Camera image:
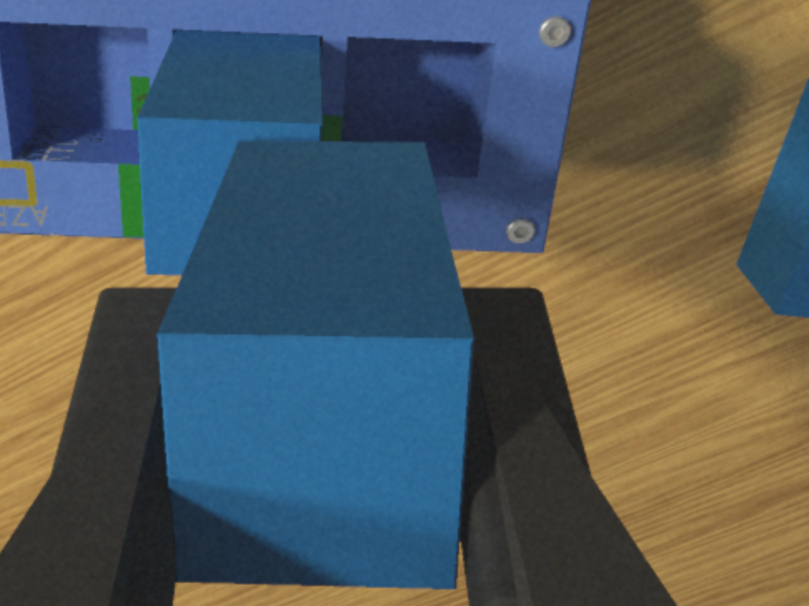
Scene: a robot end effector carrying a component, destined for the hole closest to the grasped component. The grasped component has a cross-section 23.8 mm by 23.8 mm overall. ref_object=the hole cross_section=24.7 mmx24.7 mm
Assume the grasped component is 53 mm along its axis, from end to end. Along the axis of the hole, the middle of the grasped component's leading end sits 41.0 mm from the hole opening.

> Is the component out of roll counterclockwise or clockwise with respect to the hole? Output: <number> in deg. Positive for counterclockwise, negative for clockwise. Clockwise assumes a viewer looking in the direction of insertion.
3
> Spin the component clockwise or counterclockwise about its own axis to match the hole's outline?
clockwise
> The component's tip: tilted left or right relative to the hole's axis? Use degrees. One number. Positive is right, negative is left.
1
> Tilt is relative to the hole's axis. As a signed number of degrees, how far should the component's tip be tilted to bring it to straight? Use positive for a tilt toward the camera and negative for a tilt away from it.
+8°
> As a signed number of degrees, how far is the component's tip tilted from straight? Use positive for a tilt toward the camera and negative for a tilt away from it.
-8°
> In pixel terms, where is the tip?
[330, 227]
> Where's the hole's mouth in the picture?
[414, 110]
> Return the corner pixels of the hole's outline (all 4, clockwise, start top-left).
[347, 36], [496, 43], [477, 177], [339, 172]
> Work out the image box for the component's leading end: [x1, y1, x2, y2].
[238, 140, 424, 309]
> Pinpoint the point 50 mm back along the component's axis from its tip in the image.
[316, 447]
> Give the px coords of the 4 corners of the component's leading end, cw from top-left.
[238, 140], [424, 142], [417, 309], [244, 306]
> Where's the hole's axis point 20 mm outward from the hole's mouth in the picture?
[427, 158]
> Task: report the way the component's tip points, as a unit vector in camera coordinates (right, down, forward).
[0.03, -0.37, 0.93]
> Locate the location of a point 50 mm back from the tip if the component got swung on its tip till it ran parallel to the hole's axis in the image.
[341, 507]
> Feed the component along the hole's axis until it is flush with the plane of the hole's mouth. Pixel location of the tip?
[326, 113]
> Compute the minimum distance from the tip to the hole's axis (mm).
15.2 mm
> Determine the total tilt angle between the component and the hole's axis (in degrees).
8 degrees
